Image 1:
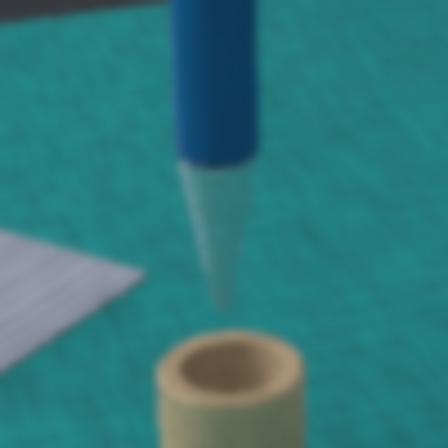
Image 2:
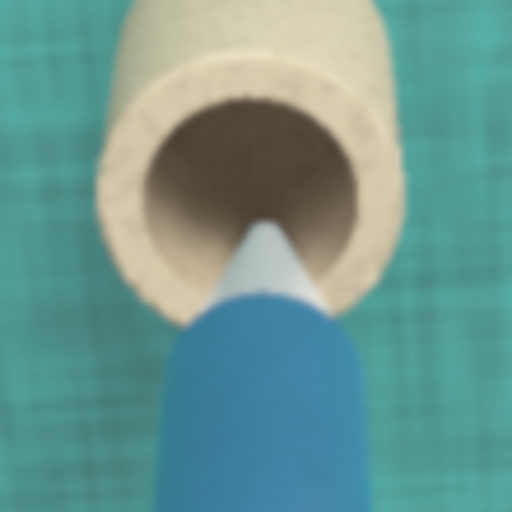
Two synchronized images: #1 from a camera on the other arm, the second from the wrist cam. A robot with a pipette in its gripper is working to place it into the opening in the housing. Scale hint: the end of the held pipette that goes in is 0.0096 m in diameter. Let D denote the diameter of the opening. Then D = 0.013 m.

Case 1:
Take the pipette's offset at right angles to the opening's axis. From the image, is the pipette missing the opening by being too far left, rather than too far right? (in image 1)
Yes
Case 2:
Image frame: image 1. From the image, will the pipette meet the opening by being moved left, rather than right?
No
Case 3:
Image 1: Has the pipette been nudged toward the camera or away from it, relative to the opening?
Away from it
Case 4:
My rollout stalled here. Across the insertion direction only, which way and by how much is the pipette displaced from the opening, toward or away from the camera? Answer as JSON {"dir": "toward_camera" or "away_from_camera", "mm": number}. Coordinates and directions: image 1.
{"dir": "away_from_camera", "mm": 0.8}
